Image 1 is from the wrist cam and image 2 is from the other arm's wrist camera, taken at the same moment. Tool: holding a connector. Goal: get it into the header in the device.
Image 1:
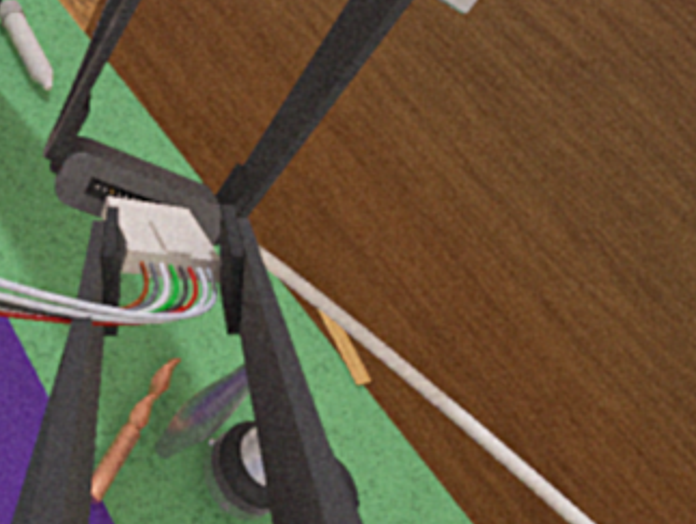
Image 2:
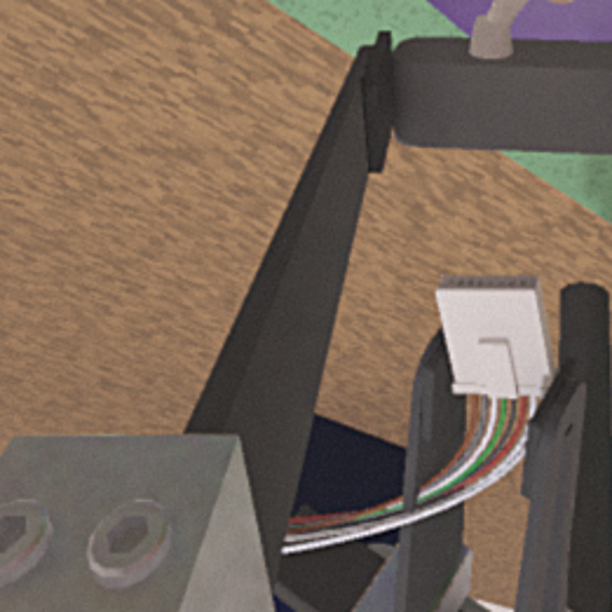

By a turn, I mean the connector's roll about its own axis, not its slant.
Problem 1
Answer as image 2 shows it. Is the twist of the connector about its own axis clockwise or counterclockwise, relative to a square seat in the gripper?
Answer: counterclockwise

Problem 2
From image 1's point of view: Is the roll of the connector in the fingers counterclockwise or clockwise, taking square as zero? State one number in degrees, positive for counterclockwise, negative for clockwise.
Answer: -17

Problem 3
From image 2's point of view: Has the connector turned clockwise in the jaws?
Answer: no
